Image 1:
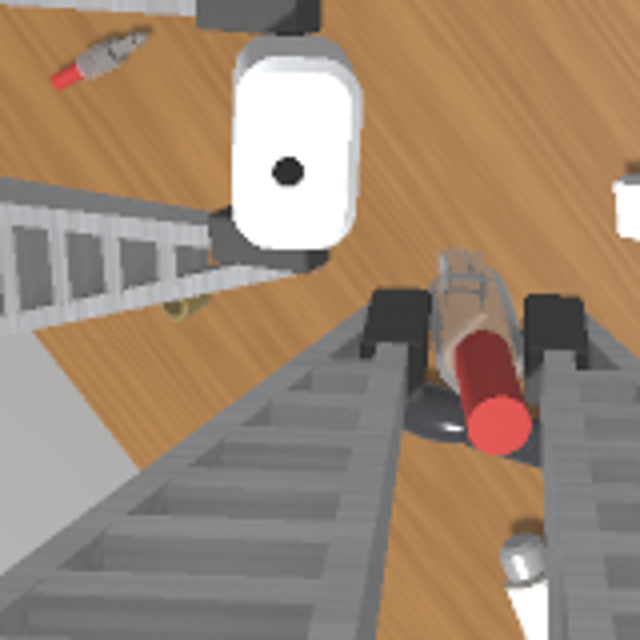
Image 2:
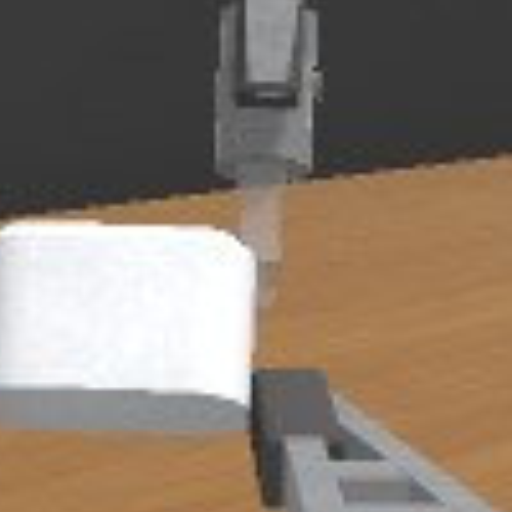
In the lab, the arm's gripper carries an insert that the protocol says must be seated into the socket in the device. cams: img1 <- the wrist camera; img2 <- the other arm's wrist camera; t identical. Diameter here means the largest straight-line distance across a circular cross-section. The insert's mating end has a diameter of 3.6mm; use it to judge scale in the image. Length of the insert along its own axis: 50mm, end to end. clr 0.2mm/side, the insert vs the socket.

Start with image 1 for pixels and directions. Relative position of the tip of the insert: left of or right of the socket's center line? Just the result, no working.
Right
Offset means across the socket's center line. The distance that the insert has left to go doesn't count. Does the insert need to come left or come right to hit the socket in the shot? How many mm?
Left, 17.2 mm
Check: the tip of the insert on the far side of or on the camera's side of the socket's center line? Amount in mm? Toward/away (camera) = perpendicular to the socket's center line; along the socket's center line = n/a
Far side, 18.1 mm
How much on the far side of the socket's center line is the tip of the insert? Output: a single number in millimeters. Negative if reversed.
18.1
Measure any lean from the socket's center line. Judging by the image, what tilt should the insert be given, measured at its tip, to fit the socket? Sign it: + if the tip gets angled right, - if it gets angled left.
-4°
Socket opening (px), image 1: (288, 172)
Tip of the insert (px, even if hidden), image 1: (456, 257)
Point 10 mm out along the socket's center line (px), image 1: (292, 195)
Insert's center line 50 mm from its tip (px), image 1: (499, 424)
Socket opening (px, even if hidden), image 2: (138, 244)
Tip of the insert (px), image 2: (255, 309)
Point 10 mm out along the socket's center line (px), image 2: (145, 145)
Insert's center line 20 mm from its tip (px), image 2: (263, 129)
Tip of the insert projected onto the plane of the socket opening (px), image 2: (254, 320)
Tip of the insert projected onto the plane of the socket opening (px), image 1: (455, 254)
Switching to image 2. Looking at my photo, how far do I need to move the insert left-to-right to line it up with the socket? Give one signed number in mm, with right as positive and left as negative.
-11.8 mm
